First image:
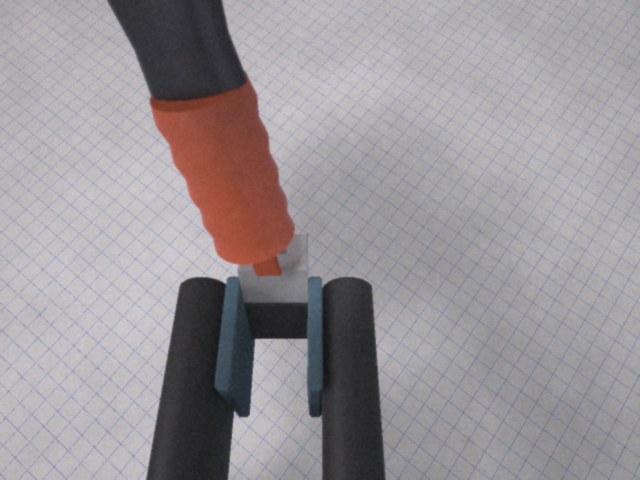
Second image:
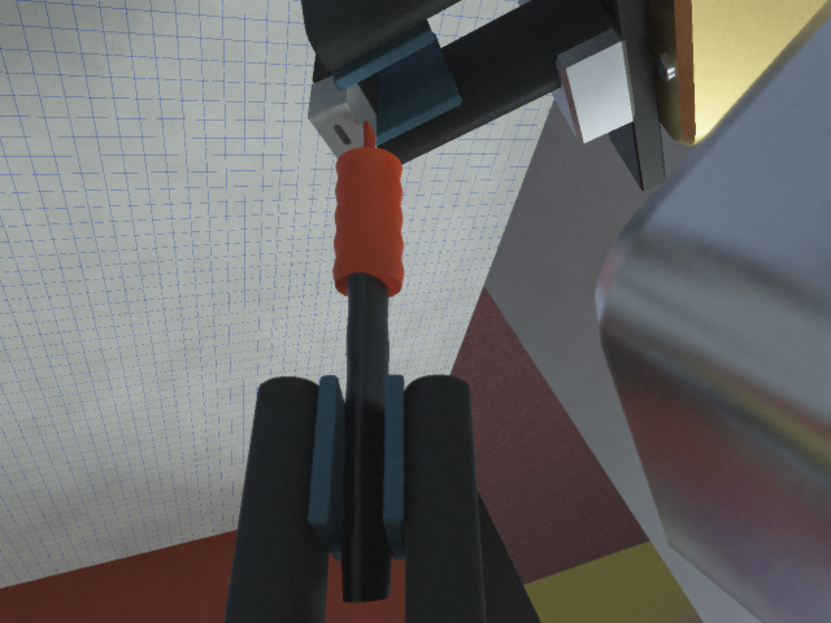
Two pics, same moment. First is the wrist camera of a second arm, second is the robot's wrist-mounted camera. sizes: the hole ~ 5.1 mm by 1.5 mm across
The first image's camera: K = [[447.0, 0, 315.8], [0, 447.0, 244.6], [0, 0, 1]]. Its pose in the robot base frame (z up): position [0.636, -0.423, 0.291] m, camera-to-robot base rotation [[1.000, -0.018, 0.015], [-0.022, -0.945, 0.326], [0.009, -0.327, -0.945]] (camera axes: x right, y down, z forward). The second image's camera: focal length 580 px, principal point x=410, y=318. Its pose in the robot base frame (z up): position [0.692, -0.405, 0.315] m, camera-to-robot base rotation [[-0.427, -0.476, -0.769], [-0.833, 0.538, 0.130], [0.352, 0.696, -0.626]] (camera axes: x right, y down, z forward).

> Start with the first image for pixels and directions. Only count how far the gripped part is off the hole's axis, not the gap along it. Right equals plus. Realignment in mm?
1.2 mm
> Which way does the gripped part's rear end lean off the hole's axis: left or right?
Left
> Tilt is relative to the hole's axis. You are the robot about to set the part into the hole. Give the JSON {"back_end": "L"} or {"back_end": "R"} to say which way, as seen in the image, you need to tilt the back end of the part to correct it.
{"back_end": "R"}
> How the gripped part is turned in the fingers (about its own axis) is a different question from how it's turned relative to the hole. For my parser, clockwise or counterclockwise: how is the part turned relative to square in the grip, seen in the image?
counterclockwise
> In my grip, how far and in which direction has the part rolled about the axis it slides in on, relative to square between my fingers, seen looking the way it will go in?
16° counterclockwise
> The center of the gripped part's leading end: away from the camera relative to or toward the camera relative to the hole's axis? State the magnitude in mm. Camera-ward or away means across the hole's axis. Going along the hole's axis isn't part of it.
Toward, 5.4 mm
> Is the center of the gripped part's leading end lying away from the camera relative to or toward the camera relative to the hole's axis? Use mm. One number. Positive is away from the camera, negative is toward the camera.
-5.4
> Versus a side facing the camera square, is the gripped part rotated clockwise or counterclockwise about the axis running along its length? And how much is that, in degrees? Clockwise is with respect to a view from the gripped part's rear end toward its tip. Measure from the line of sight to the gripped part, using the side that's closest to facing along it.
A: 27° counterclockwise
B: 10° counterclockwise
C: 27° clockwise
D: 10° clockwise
C
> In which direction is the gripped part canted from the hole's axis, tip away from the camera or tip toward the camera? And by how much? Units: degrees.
Toward, 5°
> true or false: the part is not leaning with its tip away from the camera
true
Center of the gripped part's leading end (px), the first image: x=269, y=274
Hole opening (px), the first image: x=273, y=250
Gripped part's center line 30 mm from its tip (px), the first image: x=204, y=103
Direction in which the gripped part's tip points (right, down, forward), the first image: [0.17, 0.70, 0.70]
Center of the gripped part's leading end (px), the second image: x=369, y=128
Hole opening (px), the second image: x=342, y=134
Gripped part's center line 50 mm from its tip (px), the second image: x=368, y=395
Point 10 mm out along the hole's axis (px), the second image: x=339, y=173
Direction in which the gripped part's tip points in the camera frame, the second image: [-0.02, -0.93, 0.36]
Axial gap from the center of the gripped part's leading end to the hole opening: 0.5 mm
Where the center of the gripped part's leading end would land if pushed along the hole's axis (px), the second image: x=369, y=126
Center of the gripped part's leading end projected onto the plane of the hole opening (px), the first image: x=269, y=276
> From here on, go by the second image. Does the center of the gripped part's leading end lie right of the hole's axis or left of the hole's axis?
Right
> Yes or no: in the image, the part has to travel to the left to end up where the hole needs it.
Yes
